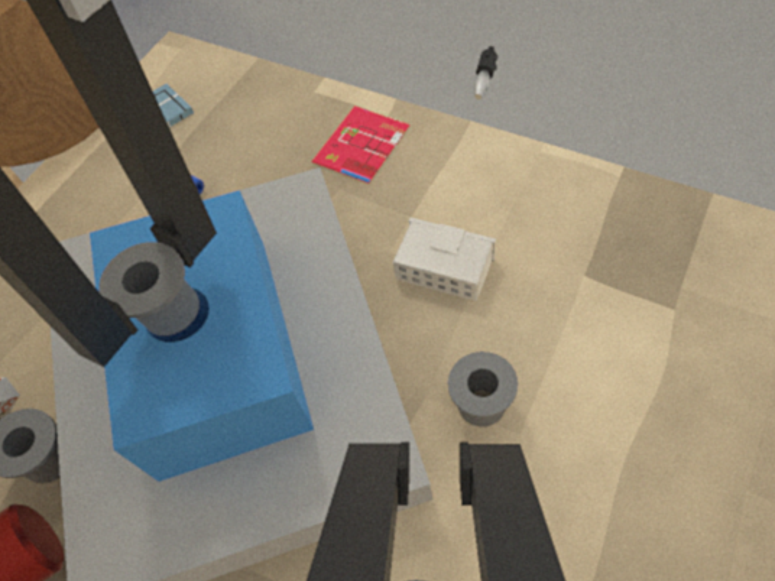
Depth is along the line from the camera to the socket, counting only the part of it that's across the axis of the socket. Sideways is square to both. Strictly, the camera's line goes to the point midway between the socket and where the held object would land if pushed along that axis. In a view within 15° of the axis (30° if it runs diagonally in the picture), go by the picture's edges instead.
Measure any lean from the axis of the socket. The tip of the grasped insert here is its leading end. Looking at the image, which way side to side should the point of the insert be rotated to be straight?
Left
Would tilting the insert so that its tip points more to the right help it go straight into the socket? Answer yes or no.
no
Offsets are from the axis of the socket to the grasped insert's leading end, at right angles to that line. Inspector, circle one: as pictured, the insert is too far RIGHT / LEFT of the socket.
Left
